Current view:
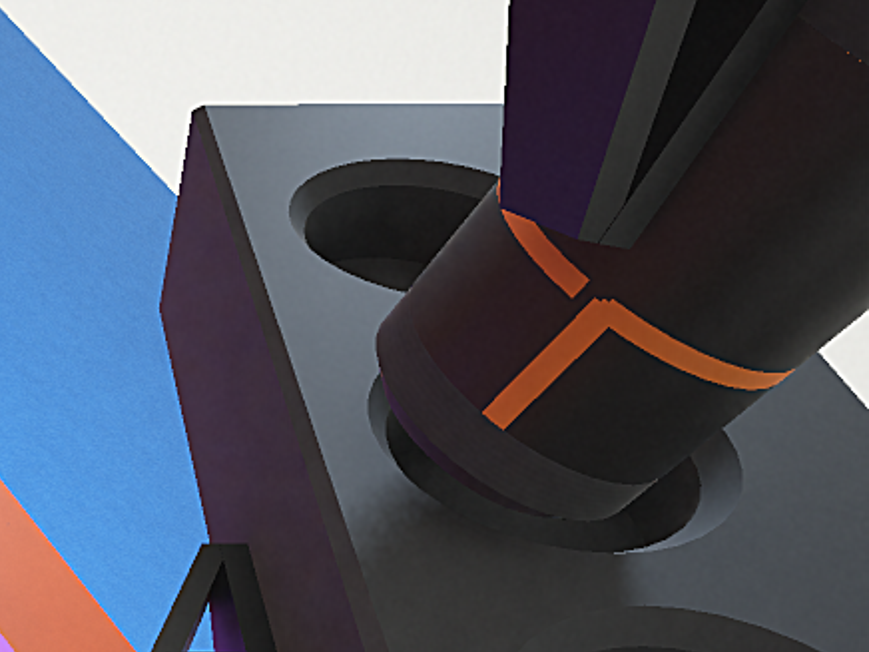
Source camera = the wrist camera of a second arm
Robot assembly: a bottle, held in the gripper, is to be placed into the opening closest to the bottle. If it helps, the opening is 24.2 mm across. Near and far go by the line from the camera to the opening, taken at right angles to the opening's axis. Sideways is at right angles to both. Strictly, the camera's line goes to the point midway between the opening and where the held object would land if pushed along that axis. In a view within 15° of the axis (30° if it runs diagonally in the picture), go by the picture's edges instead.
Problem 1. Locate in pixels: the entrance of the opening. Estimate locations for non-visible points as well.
(548, 431)
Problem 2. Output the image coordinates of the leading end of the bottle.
(484, 426)
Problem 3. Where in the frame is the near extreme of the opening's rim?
(509, 517)
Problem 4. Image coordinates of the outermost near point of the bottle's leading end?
(460, 482)
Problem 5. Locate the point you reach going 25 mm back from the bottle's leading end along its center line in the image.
(780, 131)
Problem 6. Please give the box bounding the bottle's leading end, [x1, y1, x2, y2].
[382, 343, 586, 516]
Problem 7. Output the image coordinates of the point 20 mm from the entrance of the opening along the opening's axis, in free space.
(668, 194)
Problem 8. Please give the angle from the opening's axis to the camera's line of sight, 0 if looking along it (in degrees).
57.0°
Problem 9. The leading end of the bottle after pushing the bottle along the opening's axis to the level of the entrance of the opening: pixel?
(469, 460)
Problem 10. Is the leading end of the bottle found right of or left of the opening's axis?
left
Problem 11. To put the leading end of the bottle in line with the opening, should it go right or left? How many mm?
right, 4 mm
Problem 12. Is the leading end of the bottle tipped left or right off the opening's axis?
left
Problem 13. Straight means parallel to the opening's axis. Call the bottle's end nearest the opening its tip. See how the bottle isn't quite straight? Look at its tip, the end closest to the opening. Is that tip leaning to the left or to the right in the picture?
Left
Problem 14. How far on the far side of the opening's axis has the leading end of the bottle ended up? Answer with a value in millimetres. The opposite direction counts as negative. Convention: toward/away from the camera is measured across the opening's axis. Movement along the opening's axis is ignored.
-7
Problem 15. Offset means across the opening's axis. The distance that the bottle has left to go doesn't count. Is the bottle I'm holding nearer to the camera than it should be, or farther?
It's nearer than it should be.
